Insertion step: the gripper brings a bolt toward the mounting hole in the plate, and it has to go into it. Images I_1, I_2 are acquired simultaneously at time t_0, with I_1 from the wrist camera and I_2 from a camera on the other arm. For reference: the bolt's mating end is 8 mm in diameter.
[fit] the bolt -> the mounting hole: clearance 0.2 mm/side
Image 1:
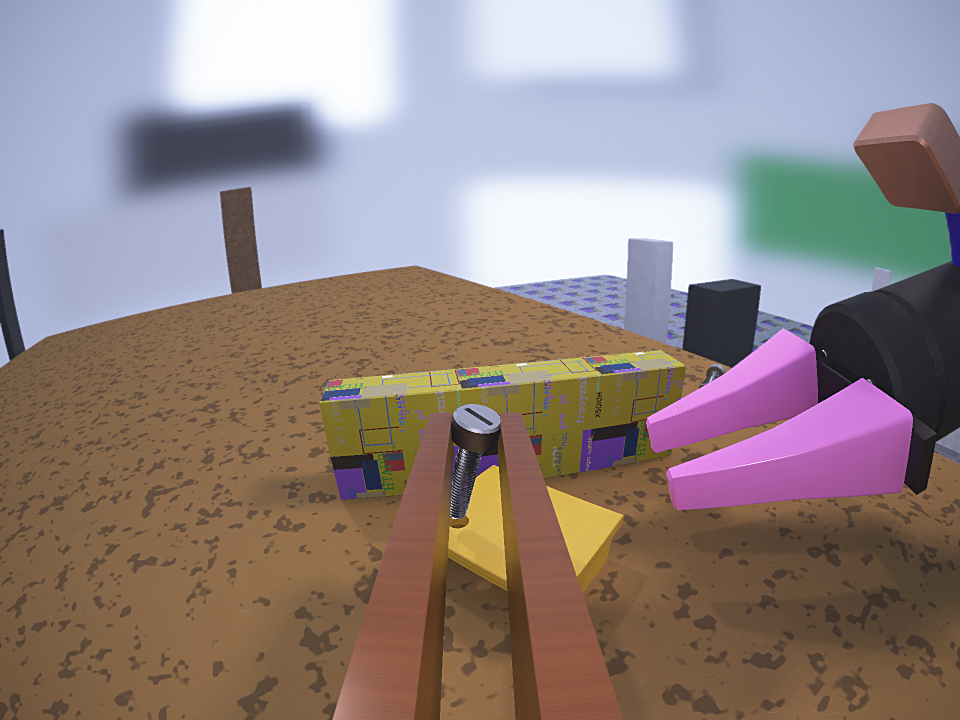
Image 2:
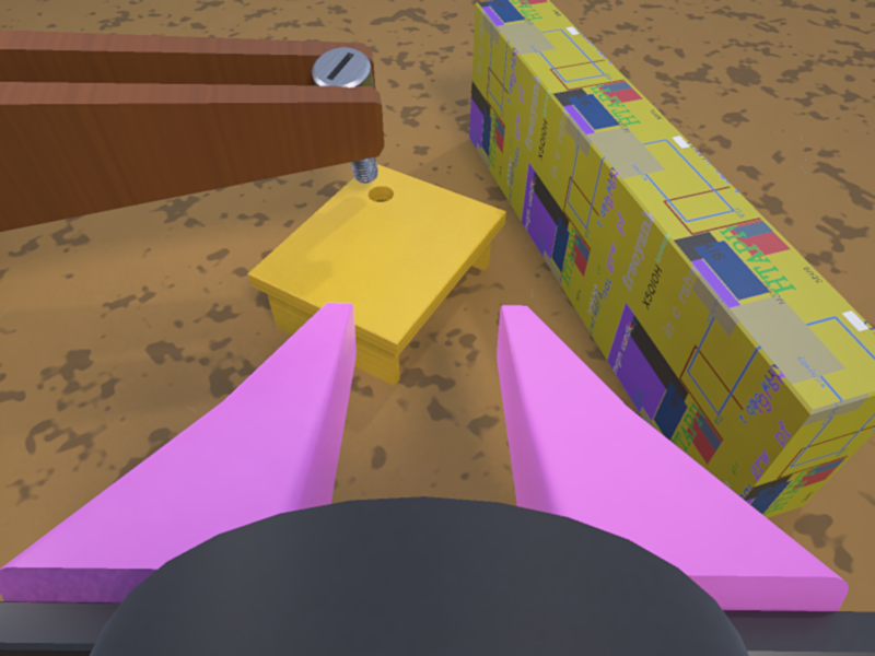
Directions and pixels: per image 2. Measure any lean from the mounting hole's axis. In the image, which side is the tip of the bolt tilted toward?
Right
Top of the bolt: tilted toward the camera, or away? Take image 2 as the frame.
Toward
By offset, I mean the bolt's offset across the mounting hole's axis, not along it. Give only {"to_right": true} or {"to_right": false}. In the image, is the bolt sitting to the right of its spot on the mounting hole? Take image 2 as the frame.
{"to_right": false}
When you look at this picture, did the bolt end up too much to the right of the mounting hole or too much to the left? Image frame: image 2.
left
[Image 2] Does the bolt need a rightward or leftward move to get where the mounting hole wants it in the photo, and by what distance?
Rightward, 4.1 mm
